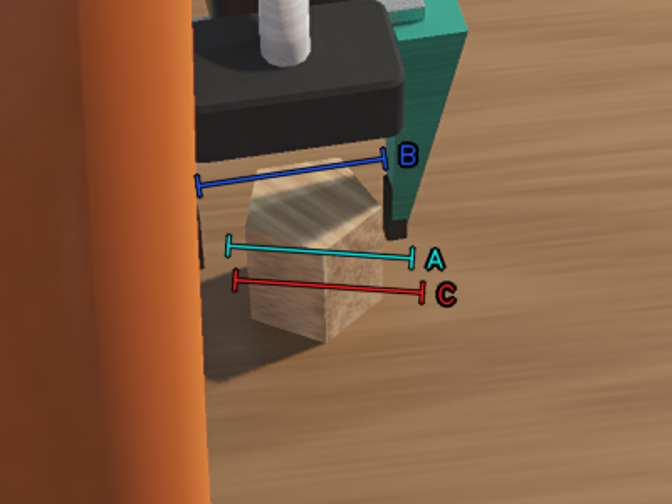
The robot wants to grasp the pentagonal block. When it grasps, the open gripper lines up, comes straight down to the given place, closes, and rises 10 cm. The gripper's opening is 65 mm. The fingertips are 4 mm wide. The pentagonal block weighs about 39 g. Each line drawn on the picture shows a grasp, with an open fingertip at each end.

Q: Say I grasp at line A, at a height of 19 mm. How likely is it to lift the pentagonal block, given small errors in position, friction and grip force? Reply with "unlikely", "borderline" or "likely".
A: likely
